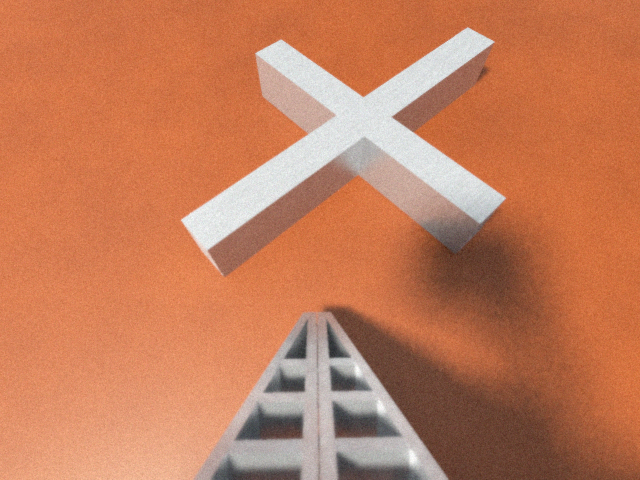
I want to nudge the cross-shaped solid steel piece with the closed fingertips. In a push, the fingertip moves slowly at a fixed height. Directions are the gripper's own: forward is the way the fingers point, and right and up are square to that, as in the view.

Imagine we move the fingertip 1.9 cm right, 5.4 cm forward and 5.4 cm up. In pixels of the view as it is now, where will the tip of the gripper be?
(360, 142)

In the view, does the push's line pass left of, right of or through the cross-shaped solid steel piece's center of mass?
Through it

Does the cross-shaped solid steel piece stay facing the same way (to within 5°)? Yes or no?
Yes
